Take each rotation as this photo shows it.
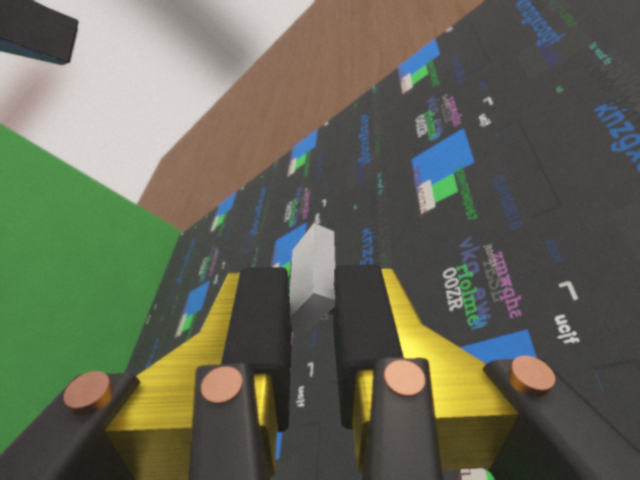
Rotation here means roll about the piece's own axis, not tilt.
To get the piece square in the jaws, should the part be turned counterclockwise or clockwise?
counterclockwise

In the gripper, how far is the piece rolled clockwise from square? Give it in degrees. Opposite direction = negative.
30

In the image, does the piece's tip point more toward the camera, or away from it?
away
